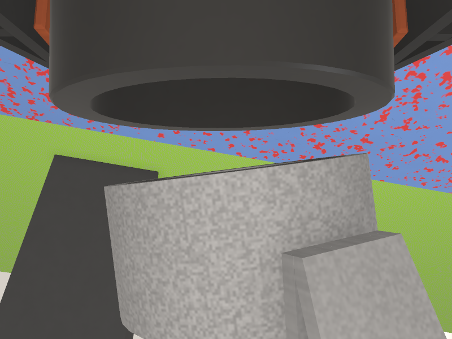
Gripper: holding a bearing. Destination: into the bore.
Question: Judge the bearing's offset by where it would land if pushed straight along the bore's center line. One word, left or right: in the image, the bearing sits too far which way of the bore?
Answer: right
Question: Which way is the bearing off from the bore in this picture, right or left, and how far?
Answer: Right, 2 mm
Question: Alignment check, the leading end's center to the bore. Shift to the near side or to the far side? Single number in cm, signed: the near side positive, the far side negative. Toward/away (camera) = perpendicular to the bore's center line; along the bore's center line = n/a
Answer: -0.1
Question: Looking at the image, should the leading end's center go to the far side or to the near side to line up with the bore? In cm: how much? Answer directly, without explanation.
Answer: 0.1 cm to the far side
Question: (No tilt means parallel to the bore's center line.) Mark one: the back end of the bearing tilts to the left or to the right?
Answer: right
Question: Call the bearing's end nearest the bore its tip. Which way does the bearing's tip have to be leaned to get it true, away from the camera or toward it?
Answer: Away
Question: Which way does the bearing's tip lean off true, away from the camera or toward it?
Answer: Toward
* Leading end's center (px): x=235, y=169
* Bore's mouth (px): x=222, y=110
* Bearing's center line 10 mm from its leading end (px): x=243, y=234
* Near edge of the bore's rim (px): x=220, y=77
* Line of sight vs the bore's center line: 80 deg
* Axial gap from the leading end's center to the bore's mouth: 0.9 cm
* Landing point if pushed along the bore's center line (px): x=234, y=109
